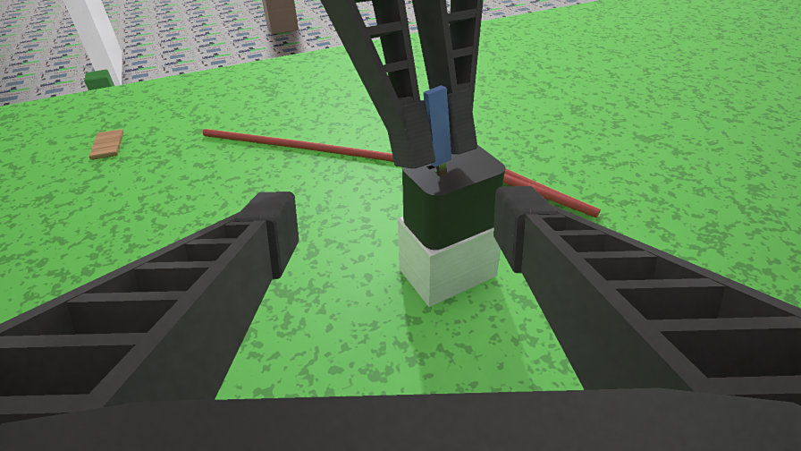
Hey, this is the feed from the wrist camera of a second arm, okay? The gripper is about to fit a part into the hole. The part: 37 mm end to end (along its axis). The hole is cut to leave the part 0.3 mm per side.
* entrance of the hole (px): [431, 166]
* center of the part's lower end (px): [442, 174]
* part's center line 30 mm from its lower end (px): [436, 106]
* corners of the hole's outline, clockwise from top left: [426, 166], [434, 164], [437, 166], [429, 169]
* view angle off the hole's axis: 57 deg
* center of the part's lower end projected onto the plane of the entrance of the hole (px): [441, 178]
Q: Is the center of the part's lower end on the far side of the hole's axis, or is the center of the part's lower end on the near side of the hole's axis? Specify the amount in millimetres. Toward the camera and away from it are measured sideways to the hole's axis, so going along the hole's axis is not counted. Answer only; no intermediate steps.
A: near side, 8.4 mm
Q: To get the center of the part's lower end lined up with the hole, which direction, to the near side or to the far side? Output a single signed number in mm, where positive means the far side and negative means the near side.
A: 8.4
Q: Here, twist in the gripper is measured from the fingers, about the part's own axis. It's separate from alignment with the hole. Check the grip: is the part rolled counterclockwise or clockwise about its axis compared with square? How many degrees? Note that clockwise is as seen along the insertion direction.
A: Can't tell exactly from this view: somewhere between 38 deg clockwise and 12 deg counterclockwise. I'd look again from closer, or from another side.
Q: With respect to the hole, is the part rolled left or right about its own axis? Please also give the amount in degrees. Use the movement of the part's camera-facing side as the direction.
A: Can't tell exactly from this view: somewhere between 33 deg left and 16 deg right. A closer look or another angle would help.
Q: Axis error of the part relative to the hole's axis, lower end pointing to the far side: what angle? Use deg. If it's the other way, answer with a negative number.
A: -3
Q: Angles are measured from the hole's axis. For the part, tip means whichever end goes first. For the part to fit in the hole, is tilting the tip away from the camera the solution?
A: Yes
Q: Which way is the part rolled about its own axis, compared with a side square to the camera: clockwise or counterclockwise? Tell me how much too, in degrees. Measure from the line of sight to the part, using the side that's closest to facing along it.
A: Unclear from this view: probably between 4 deg clockwise and 46 deg counterclockwise. I'd look again from closer, or from another side.
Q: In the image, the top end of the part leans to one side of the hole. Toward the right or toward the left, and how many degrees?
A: Toward the left, 6°
